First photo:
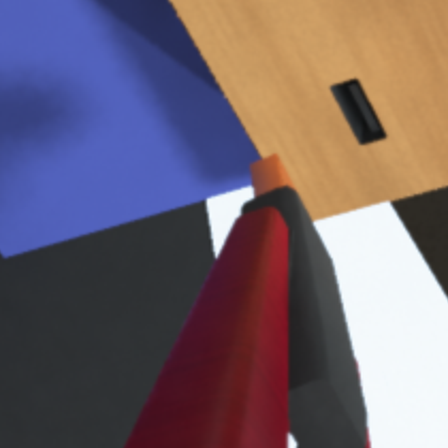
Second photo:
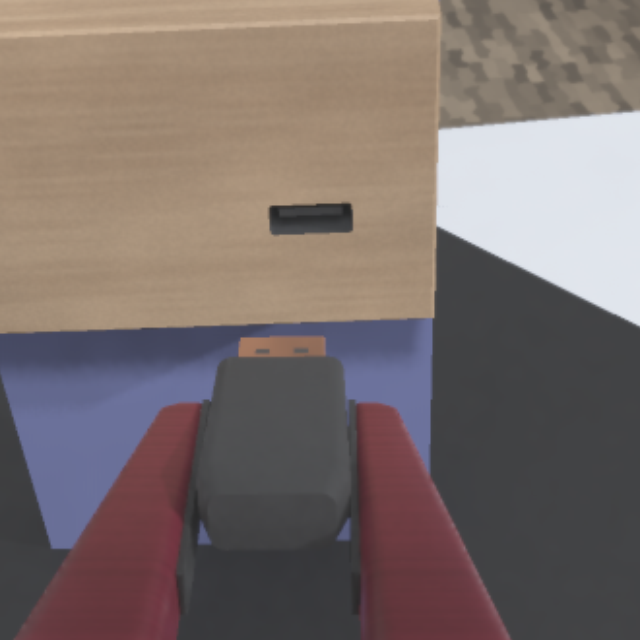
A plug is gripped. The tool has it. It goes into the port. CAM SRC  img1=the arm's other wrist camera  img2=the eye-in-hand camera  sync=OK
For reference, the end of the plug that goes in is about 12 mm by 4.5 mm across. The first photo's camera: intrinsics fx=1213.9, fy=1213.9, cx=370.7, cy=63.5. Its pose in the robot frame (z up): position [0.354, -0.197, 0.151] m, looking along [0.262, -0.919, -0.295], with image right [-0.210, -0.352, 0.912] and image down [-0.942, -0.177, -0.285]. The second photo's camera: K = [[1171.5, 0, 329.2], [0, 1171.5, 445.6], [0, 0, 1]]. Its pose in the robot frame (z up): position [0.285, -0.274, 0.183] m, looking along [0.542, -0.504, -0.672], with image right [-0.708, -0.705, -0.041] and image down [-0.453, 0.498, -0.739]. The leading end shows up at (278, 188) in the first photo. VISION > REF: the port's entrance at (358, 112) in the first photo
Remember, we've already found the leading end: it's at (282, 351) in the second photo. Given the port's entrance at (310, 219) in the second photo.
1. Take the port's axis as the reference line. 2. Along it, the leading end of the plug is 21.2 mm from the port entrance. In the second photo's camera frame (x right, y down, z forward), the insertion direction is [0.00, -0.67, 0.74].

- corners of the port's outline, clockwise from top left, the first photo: (328, 86), (357, 77), (388, 137), (360, 146)
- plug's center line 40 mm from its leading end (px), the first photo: (311, 374)
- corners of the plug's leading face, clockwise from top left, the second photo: (240, 336), (324, 335), (325, 365), (241, 365)
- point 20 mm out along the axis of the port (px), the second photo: (309, 295)
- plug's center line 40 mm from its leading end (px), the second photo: (275, 483)
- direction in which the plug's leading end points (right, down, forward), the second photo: [-0.01, -0.44, 0.90]
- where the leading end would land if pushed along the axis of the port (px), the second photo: (286, 267)
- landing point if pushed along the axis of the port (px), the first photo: (300, 106)
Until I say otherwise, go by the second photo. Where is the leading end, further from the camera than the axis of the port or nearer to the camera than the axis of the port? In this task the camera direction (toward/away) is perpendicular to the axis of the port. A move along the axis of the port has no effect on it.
further
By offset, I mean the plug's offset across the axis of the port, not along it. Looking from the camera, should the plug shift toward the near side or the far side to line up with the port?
Near side
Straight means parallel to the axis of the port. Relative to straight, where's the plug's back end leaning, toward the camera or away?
It's leaning toward the camera.
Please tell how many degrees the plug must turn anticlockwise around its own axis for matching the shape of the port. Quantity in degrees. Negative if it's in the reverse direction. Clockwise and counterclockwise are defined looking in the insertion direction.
2
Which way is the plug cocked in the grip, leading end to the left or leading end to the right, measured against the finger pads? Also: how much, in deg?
left, 1°
